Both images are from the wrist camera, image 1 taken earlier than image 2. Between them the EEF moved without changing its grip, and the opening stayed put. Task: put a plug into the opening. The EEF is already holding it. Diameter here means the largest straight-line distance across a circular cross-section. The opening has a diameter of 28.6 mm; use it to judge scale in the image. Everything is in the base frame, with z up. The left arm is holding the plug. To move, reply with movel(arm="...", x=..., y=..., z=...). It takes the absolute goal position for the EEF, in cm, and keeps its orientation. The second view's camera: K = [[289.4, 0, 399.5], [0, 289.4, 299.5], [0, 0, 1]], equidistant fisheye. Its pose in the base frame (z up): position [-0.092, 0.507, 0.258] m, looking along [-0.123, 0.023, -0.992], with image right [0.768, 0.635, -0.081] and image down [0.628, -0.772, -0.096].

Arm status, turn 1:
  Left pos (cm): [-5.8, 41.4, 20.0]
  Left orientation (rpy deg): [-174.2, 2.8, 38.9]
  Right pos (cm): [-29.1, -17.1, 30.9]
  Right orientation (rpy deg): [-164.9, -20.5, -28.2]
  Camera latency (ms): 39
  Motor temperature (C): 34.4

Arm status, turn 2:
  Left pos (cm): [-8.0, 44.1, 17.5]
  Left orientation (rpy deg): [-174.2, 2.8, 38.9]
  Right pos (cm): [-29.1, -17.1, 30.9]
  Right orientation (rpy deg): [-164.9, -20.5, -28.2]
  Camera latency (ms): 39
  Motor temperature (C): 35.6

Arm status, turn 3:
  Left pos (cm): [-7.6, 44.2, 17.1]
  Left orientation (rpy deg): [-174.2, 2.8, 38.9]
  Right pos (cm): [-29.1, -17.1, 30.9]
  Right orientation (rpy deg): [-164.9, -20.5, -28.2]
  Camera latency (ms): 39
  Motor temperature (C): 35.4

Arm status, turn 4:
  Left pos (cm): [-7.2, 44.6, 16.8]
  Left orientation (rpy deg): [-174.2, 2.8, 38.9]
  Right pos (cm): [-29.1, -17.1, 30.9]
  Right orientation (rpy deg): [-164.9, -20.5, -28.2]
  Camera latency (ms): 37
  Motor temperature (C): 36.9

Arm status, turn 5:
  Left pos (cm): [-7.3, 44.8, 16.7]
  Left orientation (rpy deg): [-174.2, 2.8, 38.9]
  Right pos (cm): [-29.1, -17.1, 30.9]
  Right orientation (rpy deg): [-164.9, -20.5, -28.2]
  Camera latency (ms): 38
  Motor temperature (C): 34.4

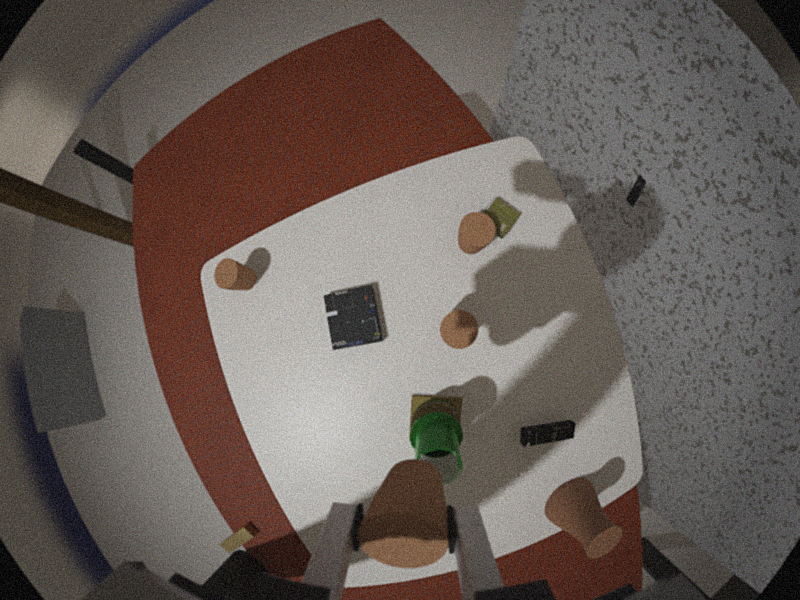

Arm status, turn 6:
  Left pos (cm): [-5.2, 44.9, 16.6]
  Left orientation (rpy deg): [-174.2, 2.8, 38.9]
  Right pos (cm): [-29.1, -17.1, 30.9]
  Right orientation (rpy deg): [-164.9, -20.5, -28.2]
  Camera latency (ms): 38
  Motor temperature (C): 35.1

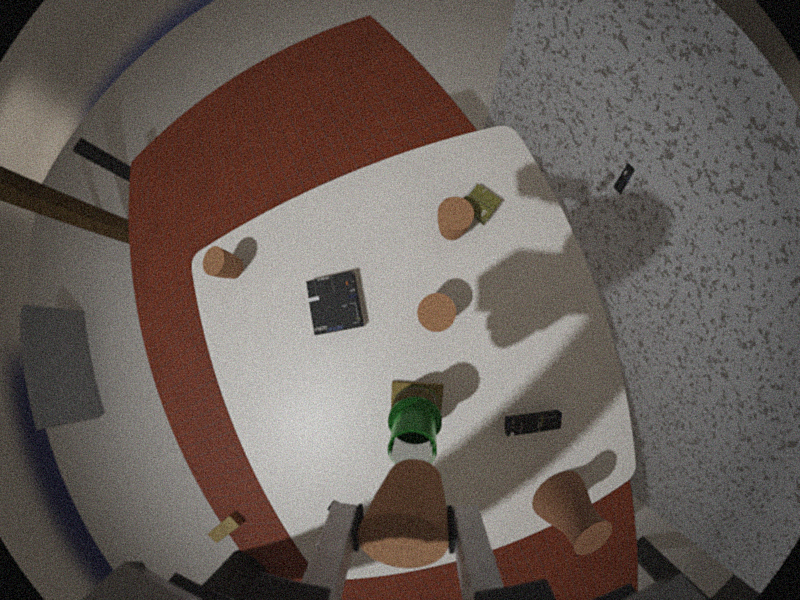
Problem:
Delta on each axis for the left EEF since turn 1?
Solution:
[0.6, 3.5, -3.4]

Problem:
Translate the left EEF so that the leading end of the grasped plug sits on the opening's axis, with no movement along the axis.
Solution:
movel(arm="left", x=-4.2, y=43.2, z=16.4)
